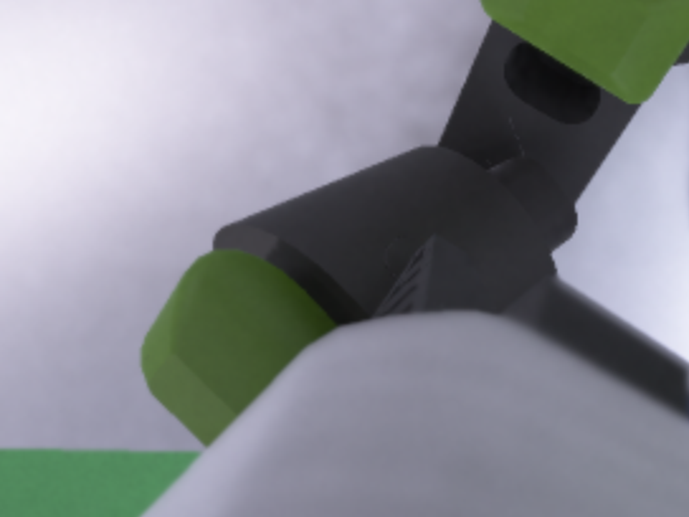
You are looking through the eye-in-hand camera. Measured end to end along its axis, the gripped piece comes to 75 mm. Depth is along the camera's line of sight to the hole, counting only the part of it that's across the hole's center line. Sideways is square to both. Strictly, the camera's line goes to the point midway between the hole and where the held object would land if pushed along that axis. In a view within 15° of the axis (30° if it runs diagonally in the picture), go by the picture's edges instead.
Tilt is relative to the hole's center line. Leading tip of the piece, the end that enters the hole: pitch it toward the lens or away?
Toward the lens
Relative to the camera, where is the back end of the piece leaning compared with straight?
Toward the camera
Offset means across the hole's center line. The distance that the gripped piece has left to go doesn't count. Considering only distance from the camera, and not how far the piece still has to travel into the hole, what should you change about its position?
Move it closer to the camera
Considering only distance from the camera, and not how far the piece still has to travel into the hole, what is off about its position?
It is too far from the camera
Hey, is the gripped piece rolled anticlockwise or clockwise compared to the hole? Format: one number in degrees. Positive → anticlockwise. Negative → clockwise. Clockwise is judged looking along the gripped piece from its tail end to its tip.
-12
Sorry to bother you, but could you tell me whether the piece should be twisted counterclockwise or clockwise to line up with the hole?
Counterclockwise
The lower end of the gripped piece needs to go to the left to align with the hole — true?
Yes
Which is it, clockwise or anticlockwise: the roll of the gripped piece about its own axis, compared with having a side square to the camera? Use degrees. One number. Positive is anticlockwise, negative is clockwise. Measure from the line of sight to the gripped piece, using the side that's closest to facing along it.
+7
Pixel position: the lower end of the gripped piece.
(539, 200)
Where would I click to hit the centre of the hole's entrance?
(552, 84)
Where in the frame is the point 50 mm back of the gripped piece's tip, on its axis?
(358, 314)
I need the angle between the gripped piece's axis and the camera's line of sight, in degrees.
42°
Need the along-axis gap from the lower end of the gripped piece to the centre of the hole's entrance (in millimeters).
33 mm
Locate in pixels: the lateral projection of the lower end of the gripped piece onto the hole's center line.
(508, 162)
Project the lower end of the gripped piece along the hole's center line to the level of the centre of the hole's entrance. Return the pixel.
(577, 120)
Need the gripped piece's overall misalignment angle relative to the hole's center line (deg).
21°
